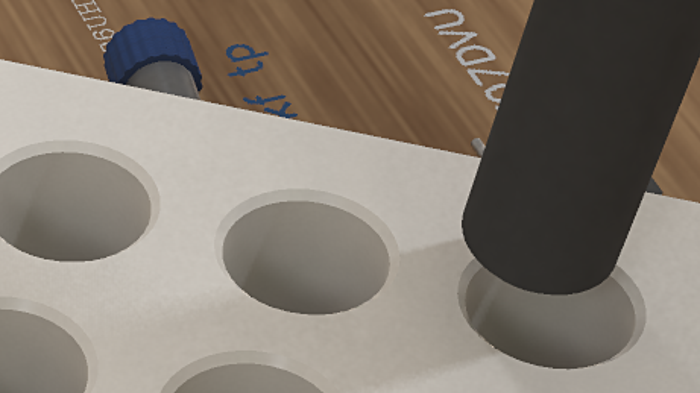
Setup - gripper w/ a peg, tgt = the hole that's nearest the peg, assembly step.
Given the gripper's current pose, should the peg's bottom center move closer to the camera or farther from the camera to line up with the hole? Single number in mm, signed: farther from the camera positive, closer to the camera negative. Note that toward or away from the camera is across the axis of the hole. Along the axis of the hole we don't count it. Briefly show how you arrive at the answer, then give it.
Bottom at (536, 247), hole at (551, 302)
Gap along the axis ≈ 6.9 mm
Pushed straight in, it lands at (527, 284)
Its miss has a component of 12.5 px farther from the camera
Scale that way ≈ 4.88 px/mm
Offset = 12.5 / 4.88 = 2.6 mm
So: -2.6

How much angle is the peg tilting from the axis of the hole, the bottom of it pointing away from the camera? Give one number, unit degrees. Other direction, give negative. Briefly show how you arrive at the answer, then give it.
If it were straight, the peg would be seen about 49° from end-on
It's seen about 48° from end-on
Its top leans 49 - 48 = 1° closer to the camera, so its bottom points farther from the camera
So: 1

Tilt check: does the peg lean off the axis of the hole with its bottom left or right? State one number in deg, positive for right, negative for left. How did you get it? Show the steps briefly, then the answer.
Bottom at (536, 247)
30 mm back along its center line: (596, 82)
If it were straight, that would be at (576, 73)
The difference has a component of 22.0 px right
At about 7.96 px/mm, that's 22.0 / 7.96 = 2.8 mm
Its top leans asin(2.8 / 30) = 5° that way, so its bottom points left
So: -5

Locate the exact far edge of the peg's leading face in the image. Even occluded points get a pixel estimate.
(546, 205)

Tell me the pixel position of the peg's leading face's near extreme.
(525, 290)

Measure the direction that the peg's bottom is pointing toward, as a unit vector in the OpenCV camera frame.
[-0.13, 0.65, 0.75]

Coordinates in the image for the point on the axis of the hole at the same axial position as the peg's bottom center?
(560, 265)
